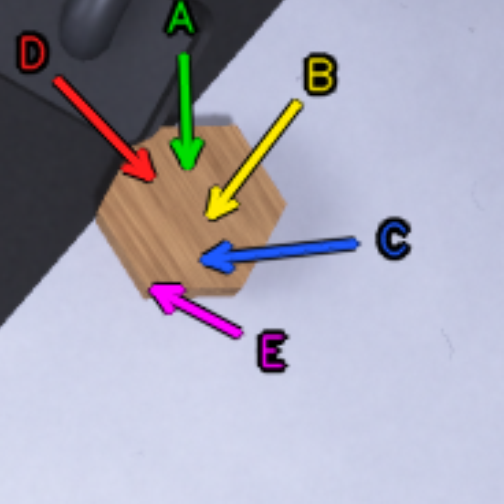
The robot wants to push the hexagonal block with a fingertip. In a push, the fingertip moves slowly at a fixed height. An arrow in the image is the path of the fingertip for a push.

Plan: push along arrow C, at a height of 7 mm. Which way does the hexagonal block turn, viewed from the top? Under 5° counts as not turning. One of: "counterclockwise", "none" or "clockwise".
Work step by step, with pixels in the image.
The push goes from (353, 243) to (206, 259).
In the image, it goes mostly left.
The center of mass is at (189, 213).
The push's line passes below the center of mass.
Pushing left, below the center of mass, turns it clockwise.
Answer: clockwise
